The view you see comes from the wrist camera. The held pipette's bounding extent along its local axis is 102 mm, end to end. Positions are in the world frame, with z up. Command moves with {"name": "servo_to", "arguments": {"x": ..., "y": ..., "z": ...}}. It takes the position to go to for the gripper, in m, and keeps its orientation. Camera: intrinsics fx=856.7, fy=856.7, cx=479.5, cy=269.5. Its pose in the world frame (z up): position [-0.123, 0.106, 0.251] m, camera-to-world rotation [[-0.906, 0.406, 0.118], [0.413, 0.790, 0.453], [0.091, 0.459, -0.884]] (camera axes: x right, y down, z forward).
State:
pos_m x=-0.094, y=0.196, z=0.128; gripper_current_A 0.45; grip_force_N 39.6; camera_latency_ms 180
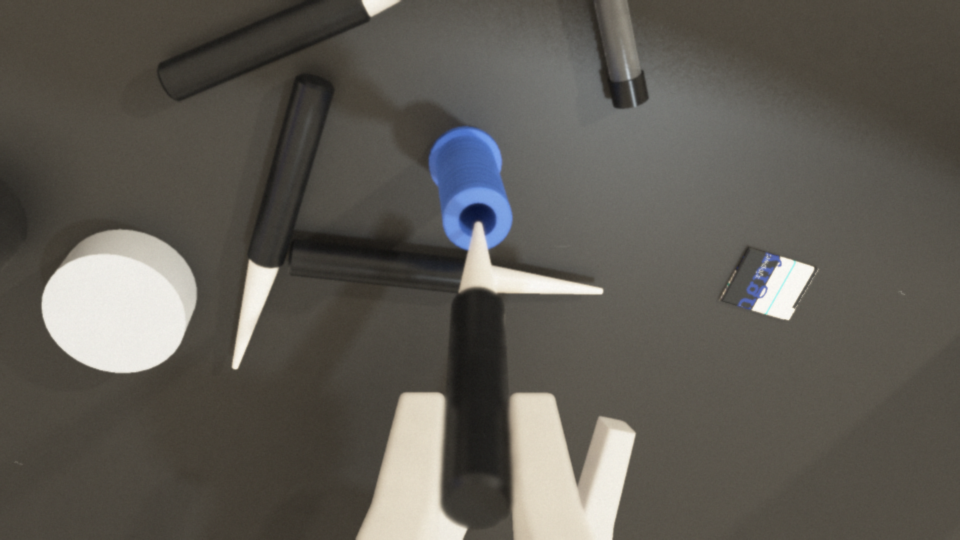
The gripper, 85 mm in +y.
{"name": "servo_to", "arguments": {"x": -0.094, "y": 0.281, "z": 0.128}}
